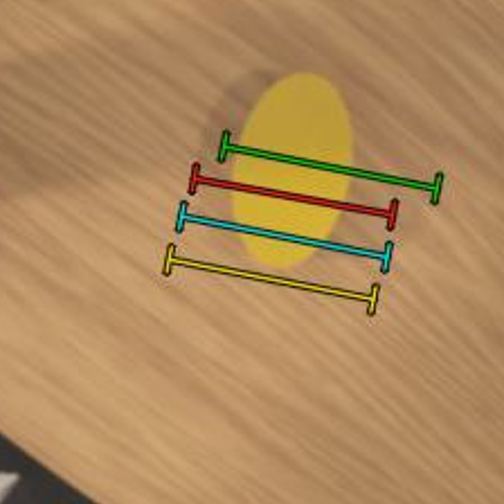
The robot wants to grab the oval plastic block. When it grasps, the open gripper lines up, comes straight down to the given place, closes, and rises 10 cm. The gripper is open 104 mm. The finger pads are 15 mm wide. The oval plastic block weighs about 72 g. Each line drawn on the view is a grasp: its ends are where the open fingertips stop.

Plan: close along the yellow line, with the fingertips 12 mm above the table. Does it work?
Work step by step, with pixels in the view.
Open fingertips: [169, 259] and [373, 299]
Way in: clear.
The fingers overlap it by 8 mm from their tips.
They only catch its edge, so the first finger pushes it aside.
Answer: No
